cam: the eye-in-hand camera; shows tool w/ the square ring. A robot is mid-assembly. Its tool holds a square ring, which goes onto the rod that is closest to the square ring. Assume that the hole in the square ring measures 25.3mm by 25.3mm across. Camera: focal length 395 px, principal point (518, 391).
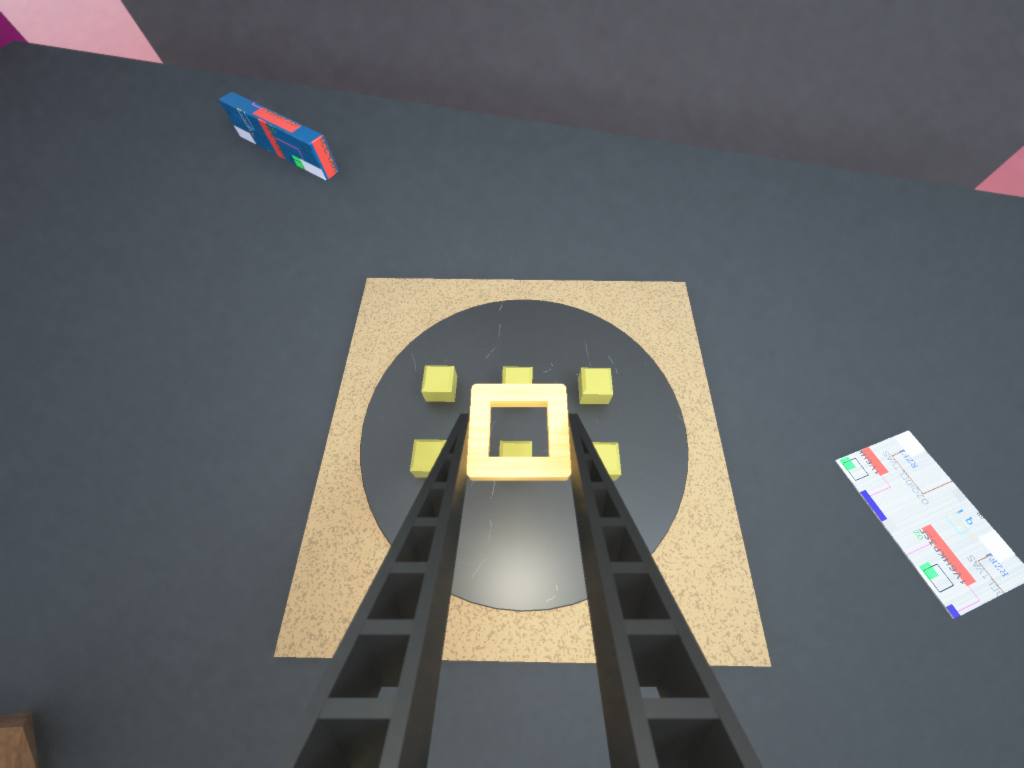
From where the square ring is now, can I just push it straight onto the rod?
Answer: Yes. It's lined up and straight, so slide it straight on.

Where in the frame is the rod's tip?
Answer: (515, 455)

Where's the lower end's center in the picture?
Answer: (518, 433)

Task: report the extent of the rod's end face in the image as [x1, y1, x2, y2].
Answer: [502, 443, 528, 468]

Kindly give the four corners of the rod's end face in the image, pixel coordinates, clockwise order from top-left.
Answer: (503, 443), (528, 443), (528, 468), (502, 467)

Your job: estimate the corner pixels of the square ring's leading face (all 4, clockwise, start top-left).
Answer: (473, 390), (564, 390), (569, 480), (468, 480)

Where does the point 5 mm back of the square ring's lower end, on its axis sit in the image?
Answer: (518, 429)

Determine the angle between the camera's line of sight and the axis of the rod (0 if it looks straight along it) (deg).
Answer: 17°

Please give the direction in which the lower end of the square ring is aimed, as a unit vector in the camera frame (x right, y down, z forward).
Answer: [0.00, 0.45, 0.89]

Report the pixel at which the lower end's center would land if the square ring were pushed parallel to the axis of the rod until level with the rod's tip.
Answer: (518, 458)
